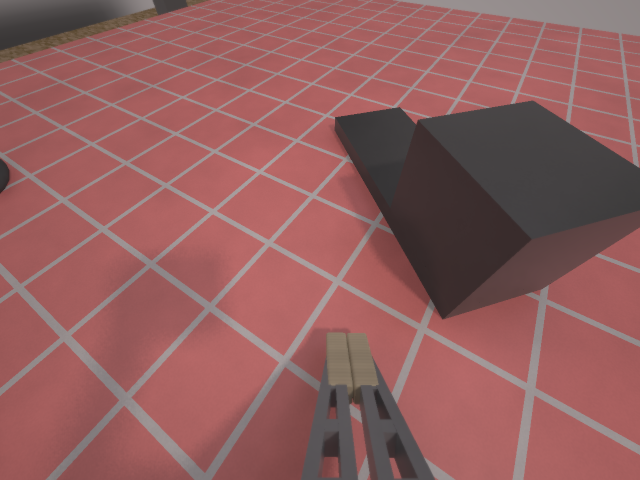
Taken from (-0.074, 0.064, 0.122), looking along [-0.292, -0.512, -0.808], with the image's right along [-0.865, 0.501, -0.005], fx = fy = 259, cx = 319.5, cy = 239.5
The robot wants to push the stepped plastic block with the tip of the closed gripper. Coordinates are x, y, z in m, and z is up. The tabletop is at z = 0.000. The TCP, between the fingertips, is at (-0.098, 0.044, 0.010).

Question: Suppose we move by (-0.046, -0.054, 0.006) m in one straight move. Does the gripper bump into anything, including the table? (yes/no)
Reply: no

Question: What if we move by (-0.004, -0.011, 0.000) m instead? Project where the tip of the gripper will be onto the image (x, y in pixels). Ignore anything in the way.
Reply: (340, 313)
